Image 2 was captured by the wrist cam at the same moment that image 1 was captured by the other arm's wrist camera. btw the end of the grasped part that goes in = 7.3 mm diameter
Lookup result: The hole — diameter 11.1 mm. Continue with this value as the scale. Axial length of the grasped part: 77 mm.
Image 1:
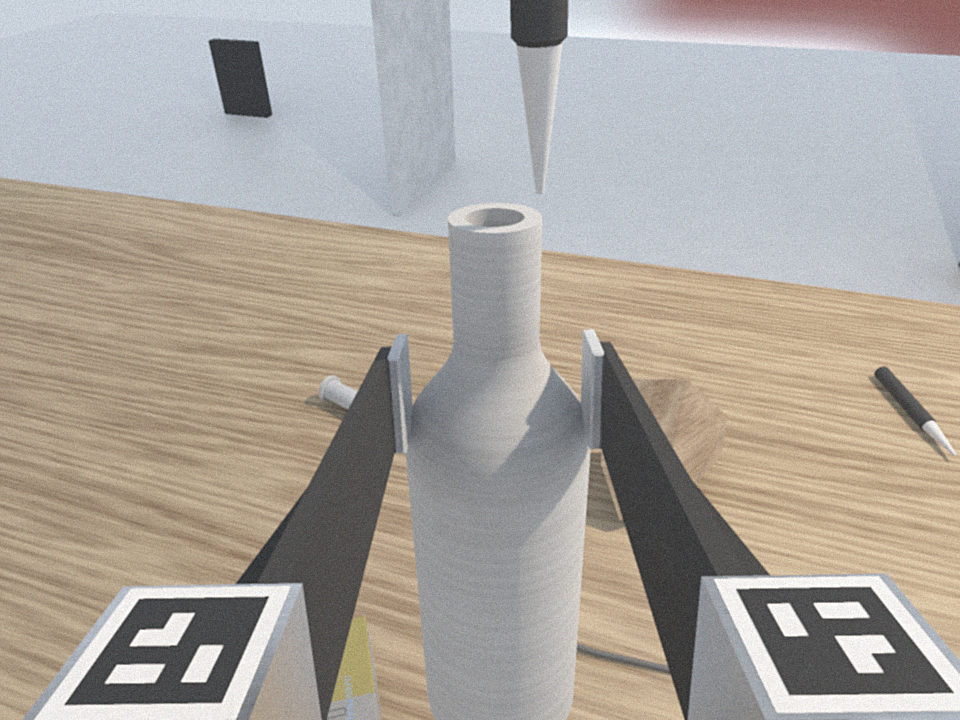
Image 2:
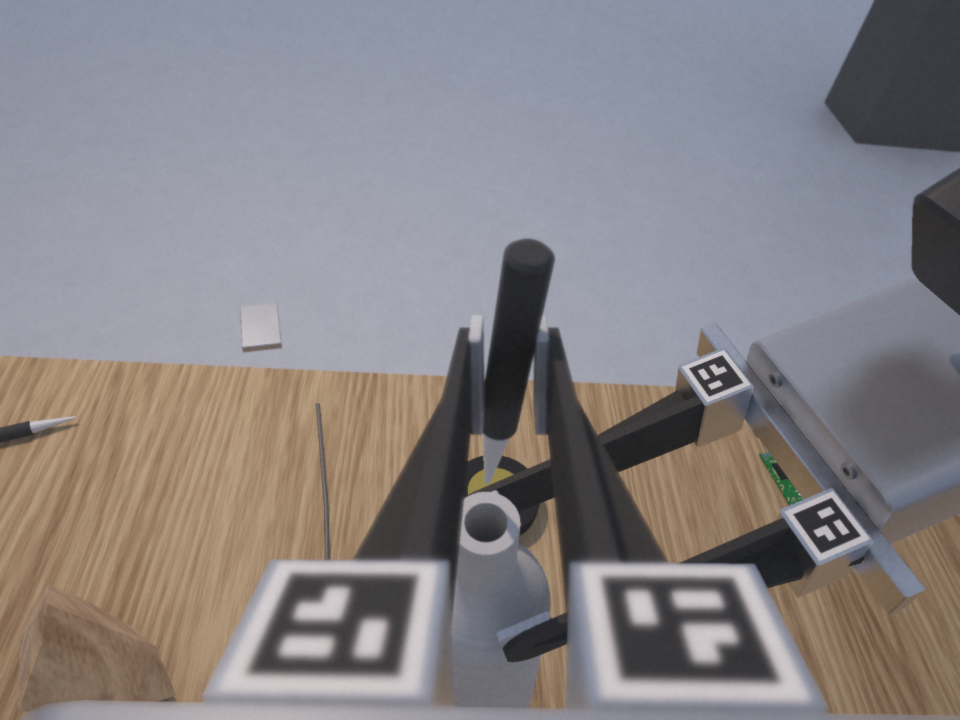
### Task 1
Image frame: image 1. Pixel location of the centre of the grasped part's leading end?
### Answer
[539, 192]
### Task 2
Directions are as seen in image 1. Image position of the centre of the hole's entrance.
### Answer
[494, 217]
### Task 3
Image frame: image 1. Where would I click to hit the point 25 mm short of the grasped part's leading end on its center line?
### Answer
[539, 40]
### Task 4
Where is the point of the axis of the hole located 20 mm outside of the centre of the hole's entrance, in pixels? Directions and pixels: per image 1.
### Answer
[493, 104]
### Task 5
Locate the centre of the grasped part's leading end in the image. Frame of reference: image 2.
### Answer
[487, 481]
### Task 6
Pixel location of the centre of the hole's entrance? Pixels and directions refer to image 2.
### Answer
[485, 522]
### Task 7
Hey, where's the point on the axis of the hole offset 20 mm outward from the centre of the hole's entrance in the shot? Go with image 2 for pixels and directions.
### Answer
[486, 481]
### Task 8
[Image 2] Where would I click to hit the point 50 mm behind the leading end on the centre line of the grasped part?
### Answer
[511, 354]
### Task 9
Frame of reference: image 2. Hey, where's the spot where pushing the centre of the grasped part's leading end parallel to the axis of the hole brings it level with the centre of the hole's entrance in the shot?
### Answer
[487, 492]
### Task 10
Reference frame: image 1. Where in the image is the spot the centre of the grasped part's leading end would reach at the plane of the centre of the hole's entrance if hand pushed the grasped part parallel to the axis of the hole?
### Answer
[539, 222]
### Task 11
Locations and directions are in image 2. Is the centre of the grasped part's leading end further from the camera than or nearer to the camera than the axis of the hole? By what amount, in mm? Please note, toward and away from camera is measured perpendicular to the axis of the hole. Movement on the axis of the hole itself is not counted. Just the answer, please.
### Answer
further, 8.7 mm
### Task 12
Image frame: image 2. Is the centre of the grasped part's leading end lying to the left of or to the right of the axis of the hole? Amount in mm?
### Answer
right, 0.2 mm
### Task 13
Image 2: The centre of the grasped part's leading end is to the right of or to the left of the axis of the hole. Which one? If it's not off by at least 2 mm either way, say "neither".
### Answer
neither
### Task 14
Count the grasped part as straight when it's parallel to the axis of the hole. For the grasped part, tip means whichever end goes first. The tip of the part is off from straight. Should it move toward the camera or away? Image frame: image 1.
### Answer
toward
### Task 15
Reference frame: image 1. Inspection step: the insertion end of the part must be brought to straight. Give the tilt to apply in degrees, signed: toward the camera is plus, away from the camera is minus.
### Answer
4°
